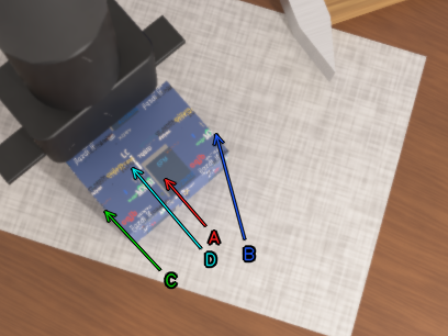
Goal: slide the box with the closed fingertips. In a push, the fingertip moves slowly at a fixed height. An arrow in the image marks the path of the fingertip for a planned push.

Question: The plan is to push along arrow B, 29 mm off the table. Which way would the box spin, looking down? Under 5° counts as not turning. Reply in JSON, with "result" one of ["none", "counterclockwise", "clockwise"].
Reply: {"result": "counterclockwise"}
